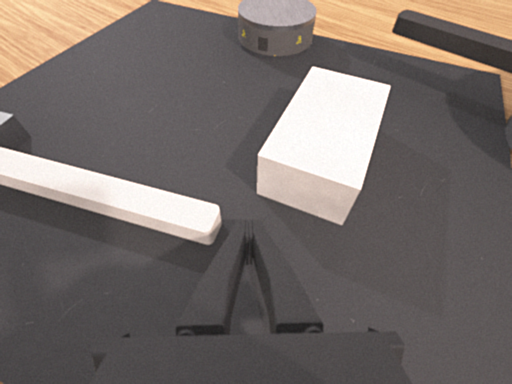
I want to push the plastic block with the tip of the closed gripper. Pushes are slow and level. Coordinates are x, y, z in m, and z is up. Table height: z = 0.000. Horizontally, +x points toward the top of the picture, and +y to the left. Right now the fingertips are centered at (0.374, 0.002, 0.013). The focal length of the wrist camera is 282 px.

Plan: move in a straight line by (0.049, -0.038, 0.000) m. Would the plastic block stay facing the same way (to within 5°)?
Yes.

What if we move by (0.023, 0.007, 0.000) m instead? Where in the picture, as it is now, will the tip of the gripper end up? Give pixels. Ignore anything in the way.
(238, 201)

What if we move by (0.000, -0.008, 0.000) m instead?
(263, 232)

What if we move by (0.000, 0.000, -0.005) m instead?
(249, 236)
